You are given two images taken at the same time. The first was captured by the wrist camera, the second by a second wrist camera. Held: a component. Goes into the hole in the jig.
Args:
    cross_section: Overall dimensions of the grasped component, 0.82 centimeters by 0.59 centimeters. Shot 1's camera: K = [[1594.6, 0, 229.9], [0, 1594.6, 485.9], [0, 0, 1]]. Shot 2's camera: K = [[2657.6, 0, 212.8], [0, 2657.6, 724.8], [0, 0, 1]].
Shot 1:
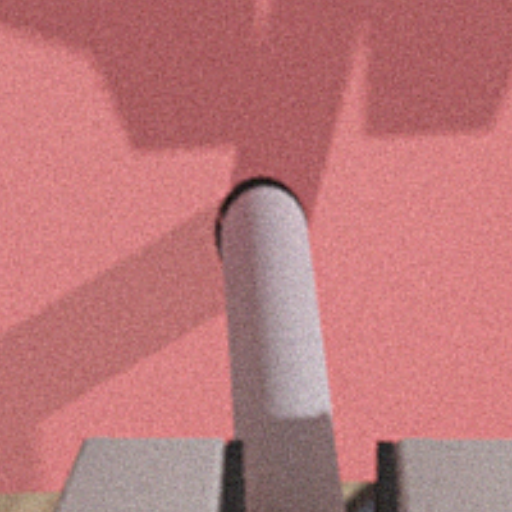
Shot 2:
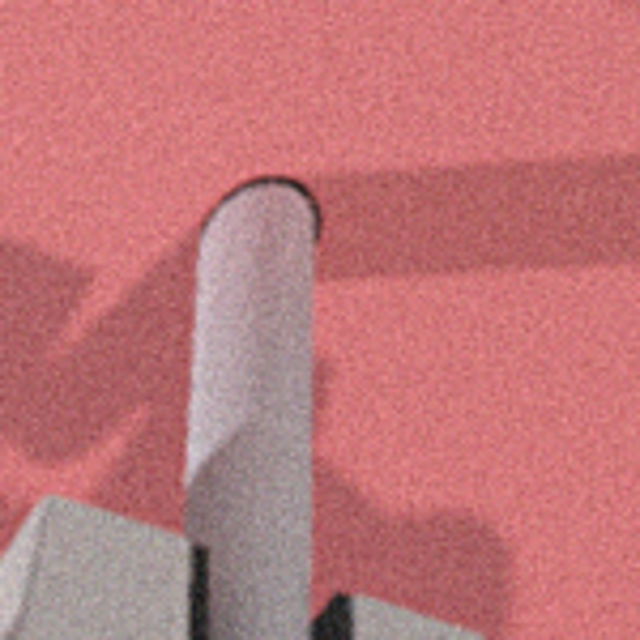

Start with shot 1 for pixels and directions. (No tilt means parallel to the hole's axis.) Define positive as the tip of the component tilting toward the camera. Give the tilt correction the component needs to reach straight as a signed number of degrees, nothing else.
-3
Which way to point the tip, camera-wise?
Away from the camera.
